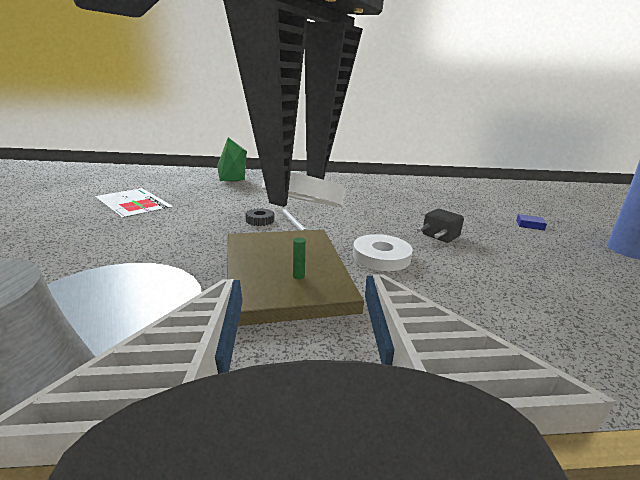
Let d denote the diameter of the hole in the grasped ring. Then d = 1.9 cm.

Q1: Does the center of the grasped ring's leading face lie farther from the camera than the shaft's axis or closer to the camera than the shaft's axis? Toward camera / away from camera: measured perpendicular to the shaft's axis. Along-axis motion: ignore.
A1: closer
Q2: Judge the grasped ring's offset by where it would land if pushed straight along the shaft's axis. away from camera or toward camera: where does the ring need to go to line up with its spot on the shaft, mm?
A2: away from camera, 11 mm
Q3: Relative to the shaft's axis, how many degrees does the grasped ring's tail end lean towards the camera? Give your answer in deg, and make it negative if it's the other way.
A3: -22
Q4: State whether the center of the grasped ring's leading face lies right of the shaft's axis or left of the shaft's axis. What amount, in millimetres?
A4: right, 1 mm
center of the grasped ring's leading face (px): [302, 197]
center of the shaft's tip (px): [299, 239]
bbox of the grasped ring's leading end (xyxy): [261, 187, 341, 206]
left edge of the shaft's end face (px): [293, 239]
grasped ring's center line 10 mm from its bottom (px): [305, 182]
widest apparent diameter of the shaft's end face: 13 px
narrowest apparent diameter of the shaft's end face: 5 px
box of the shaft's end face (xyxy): [293, 237, 305, 242]
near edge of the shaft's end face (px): [299, 242]
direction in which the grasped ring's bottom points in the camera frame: [-0.21, 0.98, 0.04]
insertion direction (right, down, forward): [-0.05, 0.90, 0.43]
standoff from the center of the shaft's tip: 35 mm
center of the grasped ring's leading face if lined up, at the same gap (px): [300, 192]
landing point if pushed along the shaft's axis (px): [300, 246]
